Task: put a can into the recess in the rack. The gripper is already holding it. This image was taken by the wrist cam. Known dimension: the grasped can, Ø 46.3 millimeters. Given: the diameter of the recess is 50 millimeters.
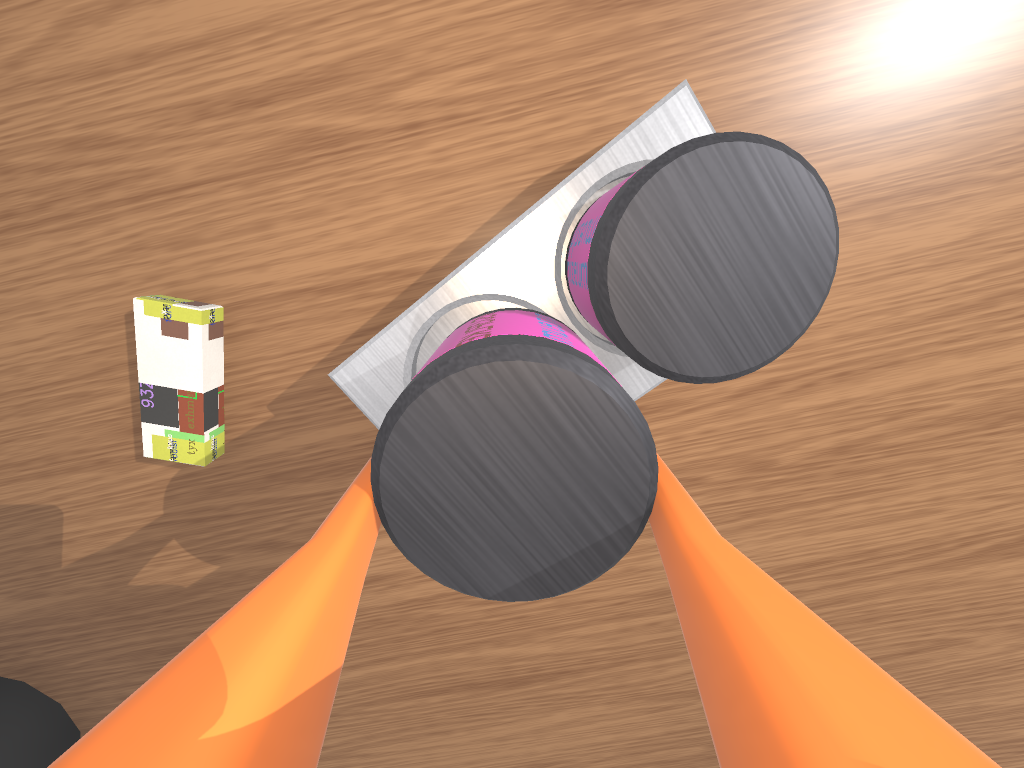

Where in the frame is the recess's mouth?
(491, 383)

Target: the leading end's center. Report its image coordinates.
(513, 392)

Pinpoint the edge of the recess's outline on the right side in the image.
(572, 389)

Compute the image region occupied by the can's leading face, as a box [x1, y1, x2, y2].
[436, 314, 590, 462]

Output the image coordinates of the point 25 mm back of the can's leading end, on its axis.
(513, 427)

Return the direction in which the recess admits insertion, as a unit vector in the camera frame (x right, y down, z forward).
[0.00, -0.29, 0.96]

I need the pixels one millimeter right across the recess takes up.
3.3

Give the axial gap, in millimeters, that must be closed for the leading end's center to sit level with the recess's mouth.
14.2 mm

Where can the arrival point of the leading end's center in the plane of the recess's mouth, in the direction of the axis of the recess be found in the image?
(513, 378)

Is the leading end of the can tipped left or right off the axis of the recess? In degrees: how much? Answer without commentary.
0°

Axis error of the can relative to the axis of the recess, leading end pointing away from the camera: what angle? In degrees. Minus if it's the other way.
0

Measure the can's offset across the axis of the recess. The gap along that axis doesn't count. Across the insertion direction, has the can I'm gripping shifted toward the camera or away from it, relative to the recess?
It has shifted toward the camera.

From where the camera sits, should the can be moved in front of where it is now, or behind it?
behind
